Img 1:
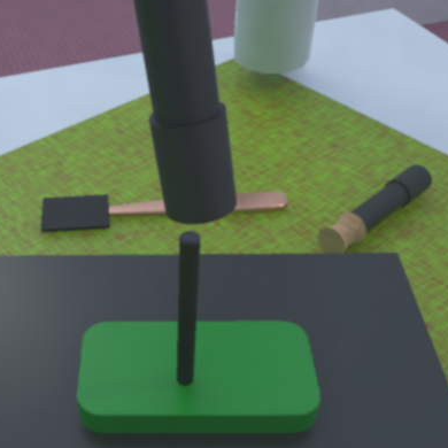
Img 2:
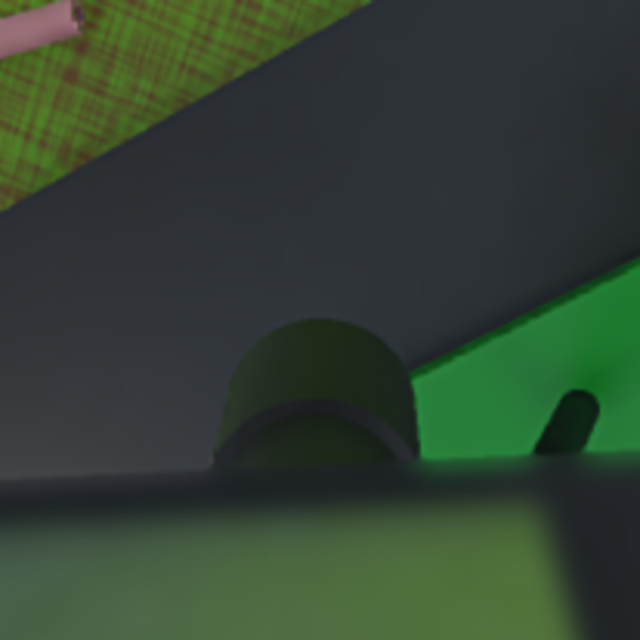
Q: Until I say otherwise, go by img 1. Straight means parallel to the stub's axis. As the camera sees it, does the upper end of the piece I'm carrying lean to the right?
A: No

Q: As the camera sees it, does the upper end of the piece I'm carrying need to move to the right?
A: Yes

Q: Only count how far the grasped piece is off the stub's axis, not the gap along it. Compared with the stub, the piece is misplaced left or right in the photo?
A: Right

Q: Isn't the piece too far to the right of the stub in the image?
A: Yes

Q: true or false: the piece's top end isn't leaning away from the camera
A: false

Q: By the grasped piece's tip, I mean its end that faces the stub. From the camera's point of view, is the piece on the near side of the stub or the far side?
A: The near side.
